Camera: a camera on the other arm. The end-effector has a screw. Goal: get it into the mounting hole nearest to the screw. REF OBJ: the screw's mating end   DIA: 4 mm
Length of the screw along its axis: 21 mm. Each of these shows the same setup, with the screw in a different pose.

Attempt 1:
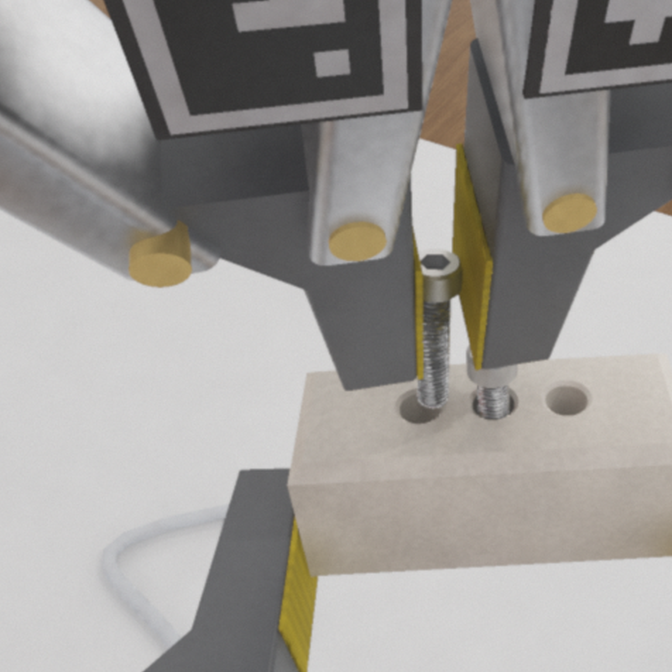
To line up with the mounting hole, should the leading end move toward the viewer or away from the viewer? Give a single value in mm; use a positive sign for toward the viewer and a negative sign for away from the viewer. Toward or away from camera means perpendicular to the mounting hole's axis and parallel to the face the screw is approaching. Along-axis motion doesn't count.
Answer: +0.7
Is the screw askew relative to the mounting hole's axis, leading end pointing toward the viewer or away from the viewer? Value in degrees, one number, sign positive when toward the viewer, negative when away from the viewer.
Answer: +0.6
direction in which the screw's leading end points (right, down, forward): [-0.04, 0.80, 0.60]

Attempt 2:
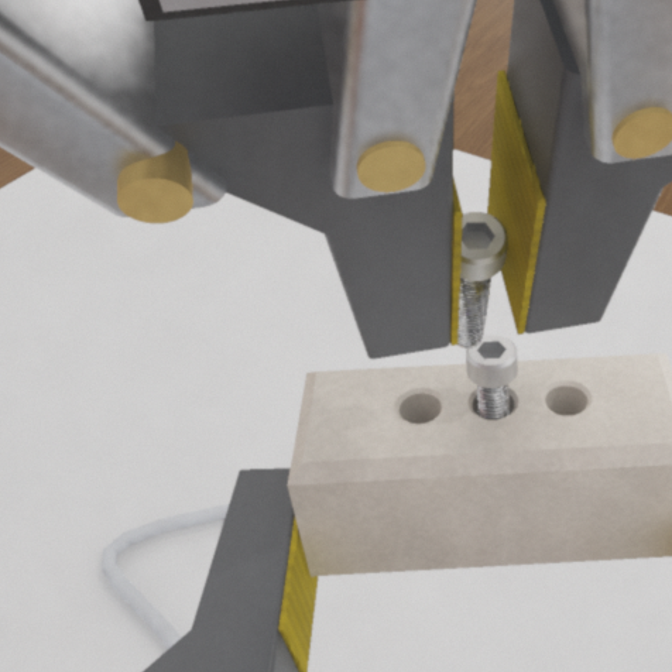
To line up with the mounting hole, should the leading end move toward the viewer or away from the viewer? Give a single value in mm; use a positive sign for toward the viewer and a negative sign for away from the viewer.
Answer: -0.8
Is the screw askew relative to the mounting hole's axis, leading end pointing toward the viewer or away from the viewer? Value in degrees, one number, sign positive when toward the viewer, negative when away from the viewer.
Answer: -23.1
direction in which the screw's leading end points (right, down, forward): [-0.06, 0.49, 0.87]
